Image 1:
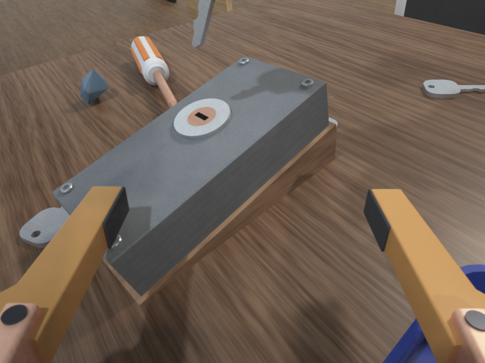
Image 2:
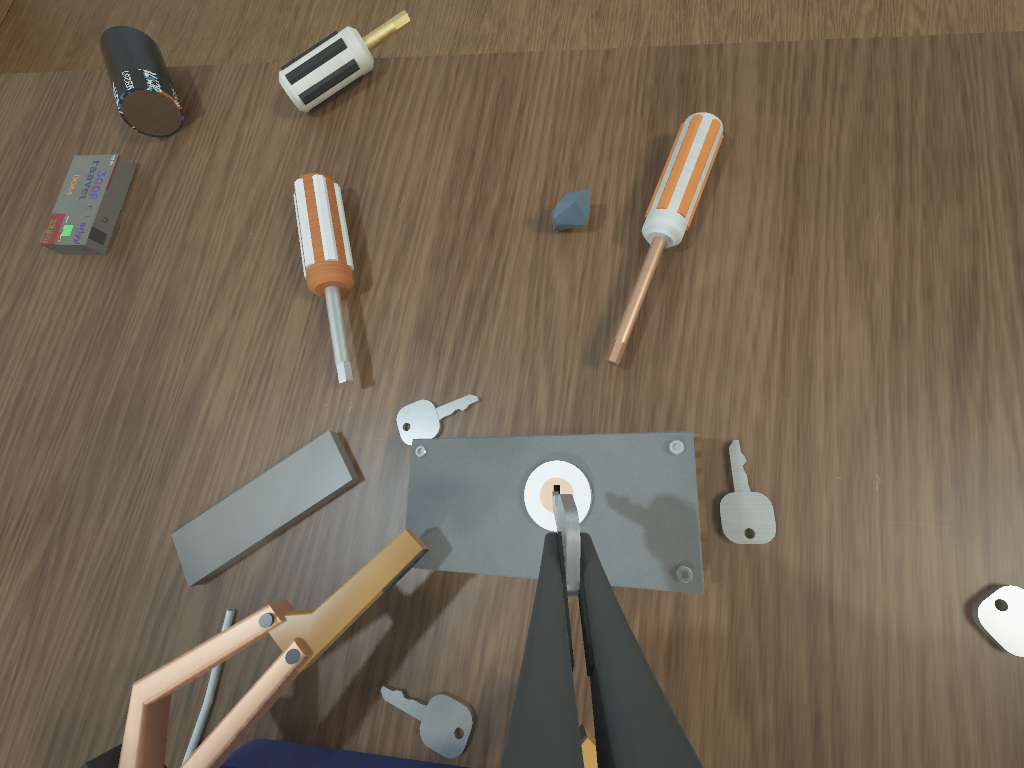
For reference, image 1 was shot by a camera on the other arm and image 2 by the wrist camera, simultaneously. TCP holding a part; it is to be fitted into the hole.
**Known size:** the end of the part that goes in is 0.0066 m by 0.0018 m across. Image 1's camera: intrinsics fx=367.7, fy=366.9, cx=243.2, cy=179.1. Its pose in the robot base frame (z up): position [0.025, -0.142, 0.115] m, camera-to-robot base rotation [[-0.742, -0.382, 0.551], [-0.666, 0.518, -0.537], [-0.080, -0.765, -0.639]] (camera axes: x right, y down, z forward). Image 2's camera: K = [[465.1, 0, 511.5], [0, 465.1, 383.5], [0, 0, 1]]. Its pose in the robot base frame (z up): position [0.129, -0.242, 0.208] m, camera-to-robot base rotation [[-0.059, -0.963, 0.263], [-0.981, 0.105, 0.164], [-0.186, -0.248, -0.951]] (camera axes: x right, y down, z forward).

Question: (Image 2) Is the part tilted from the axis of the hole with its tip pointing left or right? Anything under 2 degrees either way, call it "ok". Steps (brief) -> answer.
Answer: Tip at [555, 494]
30 mm back along its center line: [567, 541]
If it were straight, that would be at [519, 491]
The difference has a component of 41.8 px right
At about 4.09 px/mm, that's 41.8 / 4.09 = 10.2 mm
Its tail end leans asin(10.2 / 30) = 20° that way, so its tip points left
Answer: Left
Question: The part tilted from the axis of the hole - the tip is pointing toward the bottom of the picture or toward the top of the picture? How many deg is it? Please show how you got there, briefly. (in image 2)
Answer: Tip at [555, 494]
30 mm back along its center line: [567, 541]
If it were straight, that would be at [519, 491]
The difference has a component of 49.7 px toward the bottom of the picture
At about 4.46 px/mm, that's 49.7 / 4.46 = 11.1 mm
Its tail end leans asin(11.1 / 30) = 22° that way, so its tip points toward the top of the picture
Answer: Up, 22 degrees
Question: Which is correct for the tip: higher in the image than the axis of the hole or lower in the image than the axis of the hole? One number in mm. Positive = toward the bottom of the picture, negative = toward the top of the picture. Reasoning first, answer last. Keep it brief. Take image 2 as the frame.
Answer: Tip at [555, 494], hole at [556, 495]
Gap along the axis ≈ 28.1 mm
Pushed straight in, it lands at [577, 496]
Its miss has a component of 1.7 px toward the bottom of the picture
Scale that way ≈ 2.93 px/mm
Offset = 1.7 / 2.93 = 0.6 mm
Answer: 0.6
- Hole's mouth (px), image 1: [201, 116]
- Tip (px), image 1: [195, 46]
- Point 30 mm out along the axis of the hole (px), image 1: [176, 51]
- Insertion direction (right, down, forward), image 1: [0.21, 0.66, 0.72]
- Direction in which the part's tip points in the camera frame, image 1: [-0.31, 0.63, 0.71]
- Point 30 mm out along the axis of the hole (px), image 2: [528, 492]
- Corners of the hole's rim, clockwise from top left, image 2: [553, 484], [560, 485], [560, 506], [553, 505]
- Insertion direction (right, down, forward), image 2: [0.37, 0.24, 0.90]
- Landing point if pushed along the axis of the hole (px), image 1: [215, 106]
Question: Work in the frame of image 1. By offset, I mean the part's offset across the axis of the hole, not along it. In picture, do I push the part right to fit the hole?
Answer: No
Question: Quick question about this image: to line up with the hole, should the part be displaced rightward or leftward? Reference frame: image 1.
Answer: It should be displaced leftward.
